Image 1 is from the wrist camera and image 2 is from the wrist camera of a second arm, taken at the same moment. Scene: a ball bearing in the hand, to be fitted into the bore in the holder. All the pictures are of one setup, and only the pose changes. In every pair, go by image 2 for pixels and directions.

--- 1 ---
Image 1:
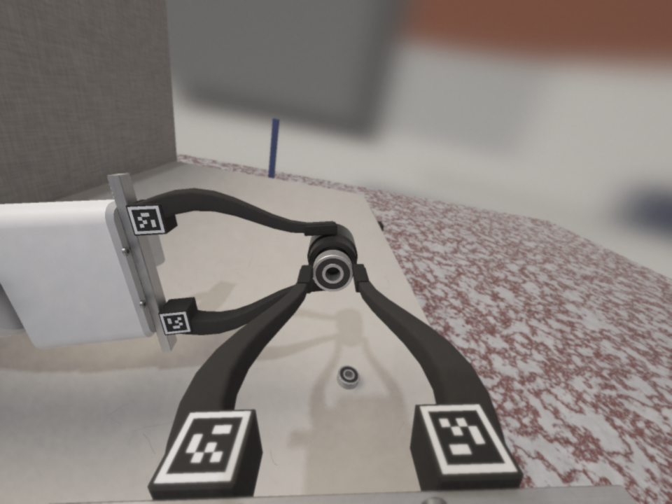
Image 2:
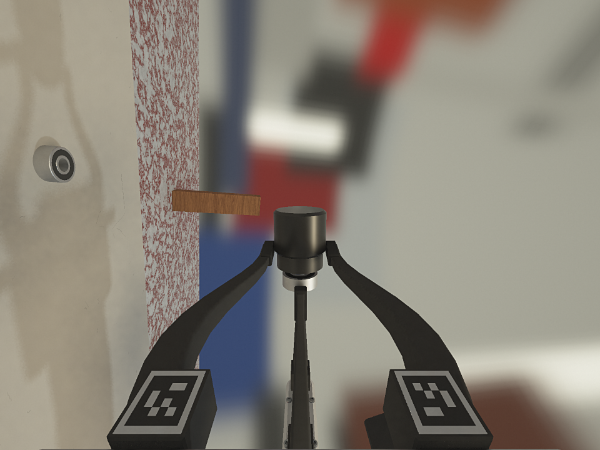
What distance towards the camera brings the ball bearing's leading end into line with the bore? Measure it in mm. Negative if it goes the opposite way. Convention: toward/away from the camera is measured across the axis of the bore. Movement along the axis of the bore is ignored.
0.0
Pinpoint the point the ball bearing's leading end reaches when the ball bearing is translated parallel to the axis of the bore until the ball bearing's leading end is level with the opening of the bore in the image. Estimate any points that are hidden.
[299, 264]
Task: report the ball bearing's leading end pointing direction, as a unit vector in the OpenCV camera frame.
[0.00, -0.98, -0.21]
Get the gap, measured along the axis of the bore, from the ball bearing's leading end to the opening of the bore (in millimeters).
5.4

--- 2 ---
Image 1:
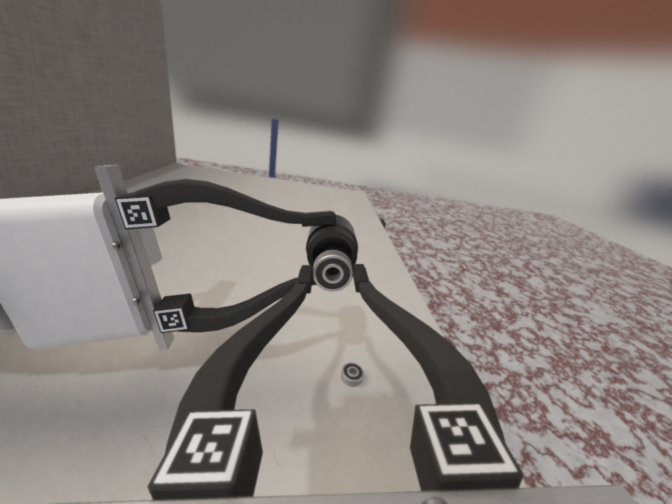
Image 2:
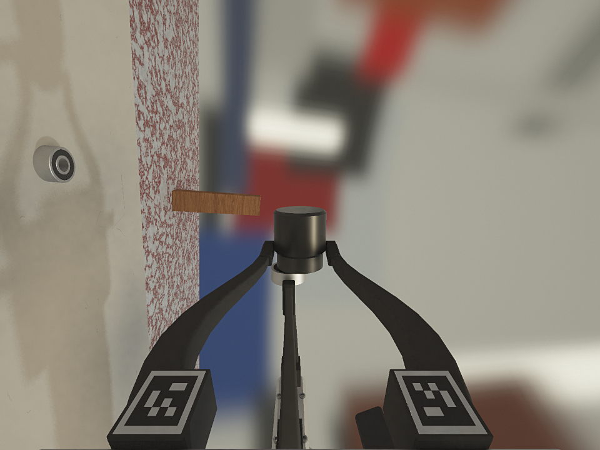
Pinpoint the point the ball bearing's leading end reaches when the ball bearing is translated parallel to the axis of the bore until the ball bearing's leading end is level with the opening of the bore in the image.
[288, 264]
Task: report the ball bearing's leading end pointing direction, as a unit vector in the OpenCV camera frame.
[0.00, -0.98, -0.21]
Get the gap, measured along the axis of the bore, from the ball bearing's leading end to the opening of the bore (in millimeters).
1.3
